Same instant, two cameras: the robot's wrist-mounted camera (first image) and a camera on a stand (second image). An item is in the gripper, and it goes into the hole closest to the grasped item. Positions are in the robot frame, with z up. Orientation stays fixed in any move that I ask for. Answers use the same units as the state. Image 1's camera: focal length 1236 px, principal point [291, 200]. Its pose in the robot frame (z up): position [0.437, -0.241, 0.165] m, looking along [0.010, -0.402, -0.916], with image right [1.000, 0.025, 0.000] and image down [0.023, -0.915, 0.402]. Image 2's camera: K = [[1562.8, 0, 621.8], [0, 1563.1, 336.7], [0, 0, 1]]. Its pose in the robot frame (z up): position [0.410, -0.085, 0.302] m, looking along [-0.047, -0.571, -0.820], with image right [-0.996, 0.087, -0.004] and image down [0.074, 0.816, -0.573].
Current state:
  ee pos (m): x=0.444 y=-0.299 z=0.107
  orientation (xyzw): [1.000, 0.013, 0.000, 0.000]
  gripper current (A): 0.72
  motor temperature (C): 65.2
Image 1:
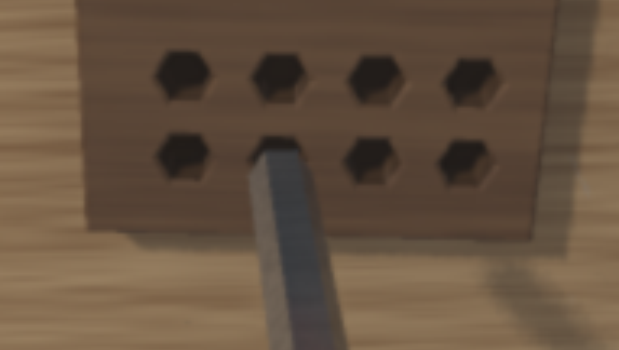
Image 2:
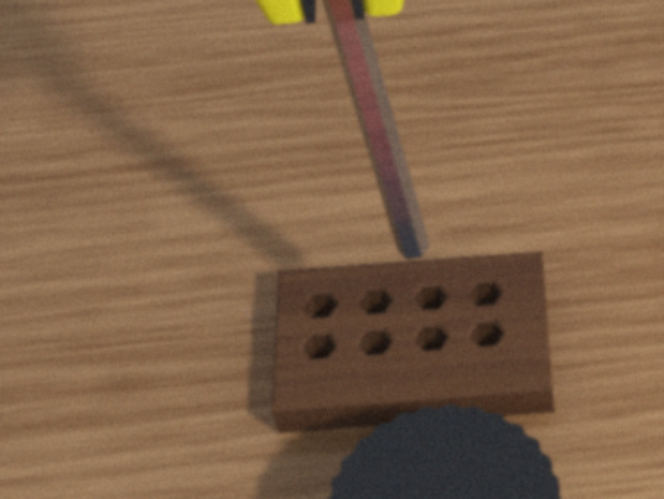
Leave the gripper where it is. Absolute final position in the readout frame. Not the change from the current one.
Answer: x=0.444 y=-0.299 z=0.107
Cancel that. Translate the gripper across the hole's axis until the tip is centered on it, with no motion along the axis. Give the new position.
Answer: x=0.444 y=-0.299 z=0.107
